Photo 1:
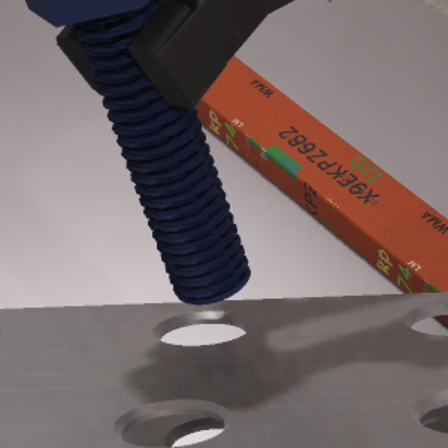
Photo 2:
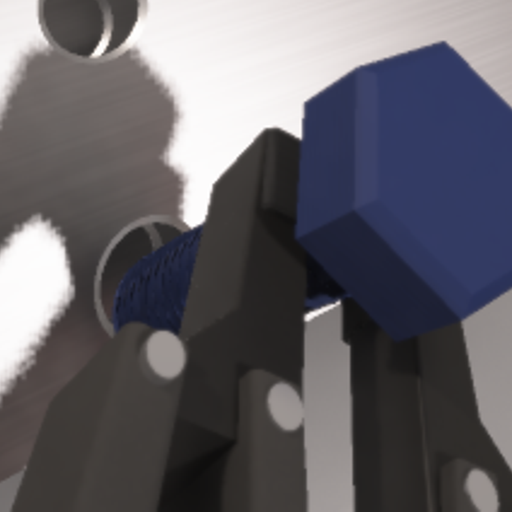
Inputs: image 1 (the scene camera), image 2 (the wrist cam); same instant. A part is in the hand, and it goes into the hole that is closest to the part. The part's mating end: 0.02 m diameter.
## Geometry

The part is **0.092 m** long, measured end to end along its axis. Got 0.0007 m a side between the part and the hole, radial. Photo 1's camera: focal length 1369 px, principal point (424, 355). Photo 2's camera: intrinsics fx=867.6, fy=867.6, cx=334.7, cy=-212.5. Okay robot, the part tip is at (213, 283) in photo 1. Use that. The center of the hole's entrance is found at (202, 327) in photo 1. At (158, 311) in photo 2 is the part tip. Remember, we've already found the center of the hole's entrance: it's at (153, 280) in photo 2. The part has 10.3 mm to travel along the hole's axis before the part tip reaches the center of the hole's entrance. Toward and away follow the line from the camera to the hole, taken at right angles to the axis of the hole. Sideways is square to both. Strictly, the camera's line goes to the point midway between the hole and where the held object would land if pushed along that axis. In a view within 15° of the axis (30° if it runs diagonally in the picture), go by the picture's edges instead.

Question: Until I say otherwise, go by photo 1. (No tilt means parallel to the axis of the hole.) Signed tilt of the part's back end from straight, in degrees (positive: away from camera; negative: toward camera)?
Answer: -13°
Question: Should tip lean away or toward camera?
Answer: toward
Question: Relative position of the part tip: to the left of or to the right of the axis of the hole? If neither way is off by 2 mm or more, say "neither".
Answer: right
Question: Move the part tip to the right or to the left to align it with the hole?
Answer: left
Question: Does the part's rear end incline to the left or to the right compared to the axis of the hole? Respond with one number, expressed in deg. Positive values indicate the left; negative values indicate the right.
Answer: 13
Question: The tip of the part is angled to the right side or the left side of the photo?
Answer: It is angled to the right side.
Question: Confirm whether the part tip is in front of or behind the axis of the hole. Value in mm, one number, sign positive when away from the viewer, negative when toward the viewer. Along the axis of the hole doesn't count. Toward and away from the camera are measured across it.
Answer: 2.8
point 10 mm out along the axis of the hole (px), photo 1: (199, 289)
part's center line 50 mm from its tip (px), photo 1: (148, 102)
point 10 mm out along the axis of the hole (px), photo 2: (169, 286)
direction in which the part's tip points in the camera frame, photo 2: [-0.55, 0.58, 0.60]
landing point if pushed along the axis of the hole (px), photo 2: (142, 304)
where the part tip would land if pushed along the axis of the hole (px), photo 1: (217, 322)
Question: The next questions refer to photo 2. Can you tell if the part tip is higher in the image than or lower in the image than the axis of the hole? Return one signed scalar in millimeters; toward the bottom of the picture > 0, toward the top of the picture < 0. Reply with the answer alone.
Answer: 4.6
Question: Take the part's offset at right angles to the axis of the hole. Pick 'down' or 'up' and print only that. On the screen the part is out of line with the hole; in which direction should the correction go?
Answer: up
